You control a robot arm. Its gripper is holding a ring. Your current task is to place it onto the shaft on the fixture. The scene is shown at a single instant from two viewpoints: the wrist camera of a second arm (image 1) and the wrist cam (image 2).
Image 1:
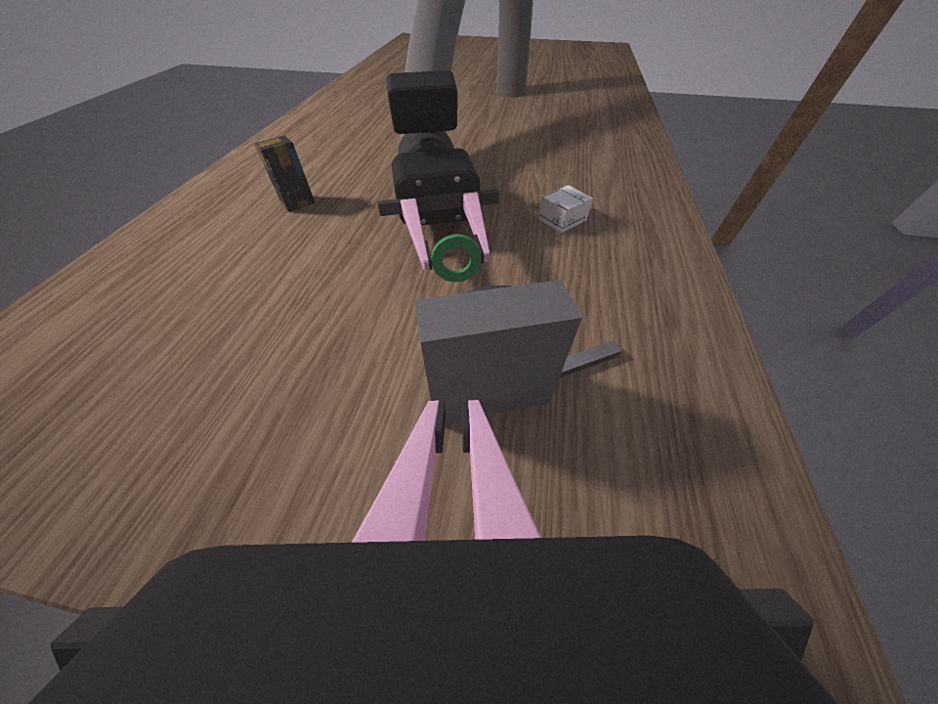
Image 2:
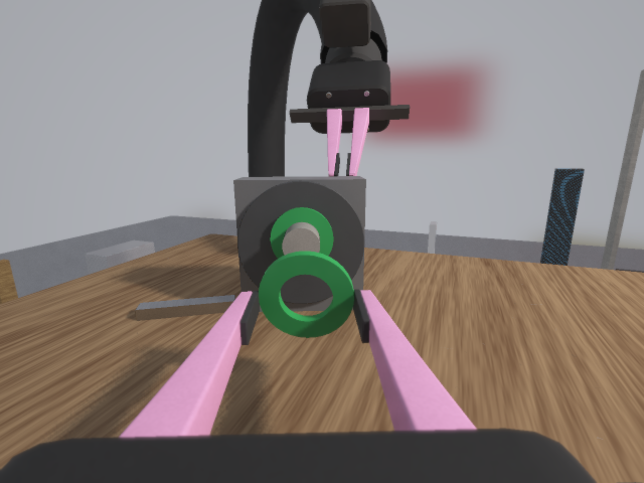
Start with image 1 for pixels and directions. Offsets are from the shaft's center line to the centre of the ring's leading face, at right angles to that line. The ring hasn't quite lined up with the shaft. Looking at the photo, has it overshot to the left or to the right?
It has overshot to the left.
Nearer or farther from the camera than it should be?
farther
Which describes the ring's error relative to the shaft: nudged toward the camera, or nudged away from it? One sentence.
It's nudged away from the camera.
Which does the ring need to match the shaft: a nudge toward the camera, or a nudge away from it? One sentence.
It needs a nudge toward the camera.
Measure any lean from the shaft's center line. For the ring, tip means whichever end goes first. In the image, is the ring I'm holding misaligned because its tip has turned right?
No
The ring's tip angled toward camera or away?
toward
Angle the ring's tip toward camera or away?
away
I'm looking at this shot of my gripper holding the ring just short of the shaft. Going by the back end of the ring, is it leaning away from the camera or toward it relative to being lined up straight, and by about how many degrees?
Away from the camera, 9°
